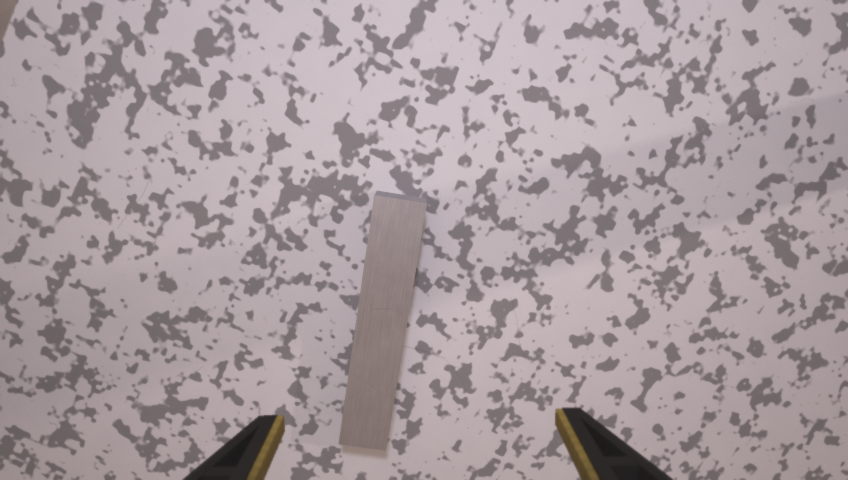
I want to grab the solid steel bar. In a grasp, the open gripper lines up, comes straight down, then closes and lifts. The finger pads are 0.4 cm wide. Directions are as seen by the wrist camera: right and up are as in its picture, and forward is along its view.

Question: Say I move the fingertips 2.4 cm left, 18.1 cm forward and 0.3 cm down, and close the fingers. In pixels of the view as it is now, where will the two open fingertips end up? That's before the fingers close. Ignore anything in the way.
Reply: [326, 320] and [437, 318]

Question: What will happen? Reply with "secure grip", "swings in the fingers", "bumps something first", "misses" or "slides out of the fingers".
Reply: secure grip
